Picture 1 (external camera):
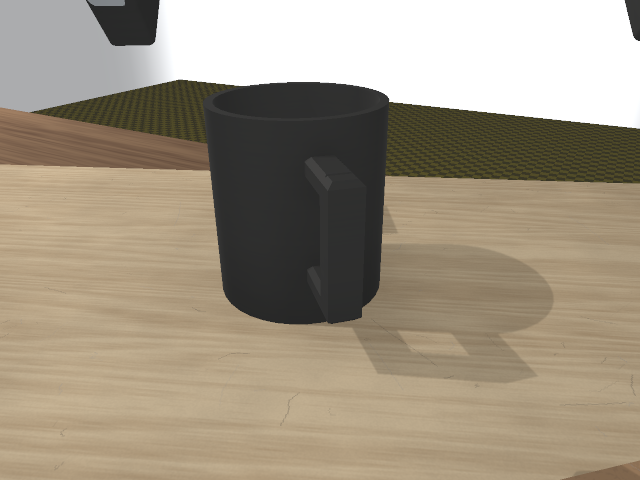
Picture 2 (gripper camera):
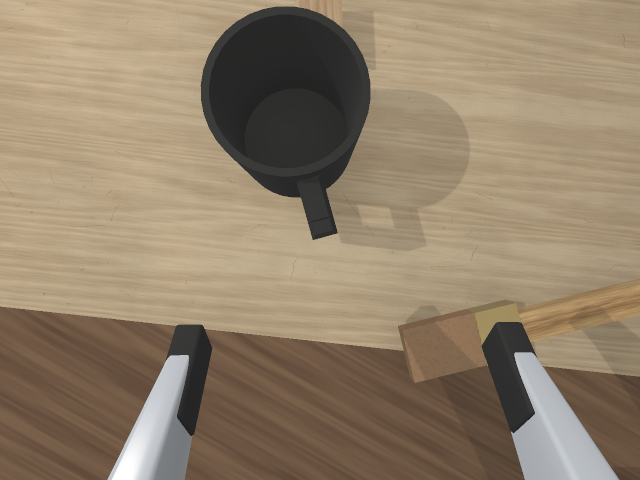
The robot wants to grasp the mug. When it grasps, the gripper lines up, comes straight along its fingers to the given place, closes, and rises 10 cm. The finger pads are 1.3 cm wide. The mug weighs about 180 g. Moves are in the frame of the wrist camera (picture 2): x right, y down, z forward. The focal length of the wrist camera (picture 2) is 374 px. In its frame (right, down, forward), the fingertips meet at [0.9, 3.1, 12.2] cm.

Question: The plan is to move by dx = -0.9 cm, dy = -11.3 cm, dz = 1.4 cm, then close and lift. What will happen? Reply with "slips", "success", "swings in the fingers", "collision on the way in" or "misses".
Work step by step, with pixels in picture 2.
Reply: Open fingertips: [196, 15] and [446, 15]
Their height above the table: 10.2 cm
Way in: clear.
Between the pads: nothing. They close 2.4 cm short of it.
Answer: misses

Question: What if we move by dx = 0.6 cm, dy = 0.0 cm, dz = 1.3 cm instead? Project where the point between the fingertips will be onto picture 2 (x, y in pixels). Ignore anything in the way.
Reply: [361, 326]

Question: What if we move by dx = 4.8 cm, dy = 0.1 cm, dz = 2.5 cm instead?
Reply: [464, 322]

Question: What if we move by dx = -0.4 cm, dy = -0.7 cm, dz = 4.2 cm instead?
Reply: [332, 296]

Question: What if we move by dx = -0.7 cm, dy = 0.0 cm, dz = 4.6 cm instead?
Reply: [325, 309]

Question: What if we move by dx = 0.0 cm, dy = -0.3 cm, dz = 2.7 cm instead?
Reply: [343, 310]

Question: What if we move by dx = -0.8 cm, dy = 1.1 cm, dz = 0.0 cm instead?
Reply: [325, 369]

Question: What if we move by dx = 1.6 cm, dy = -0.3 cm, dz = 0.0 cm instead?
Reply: [398, 325]

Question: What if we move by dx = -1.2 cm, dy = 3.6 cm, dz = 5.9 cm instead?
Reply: [314, 378]
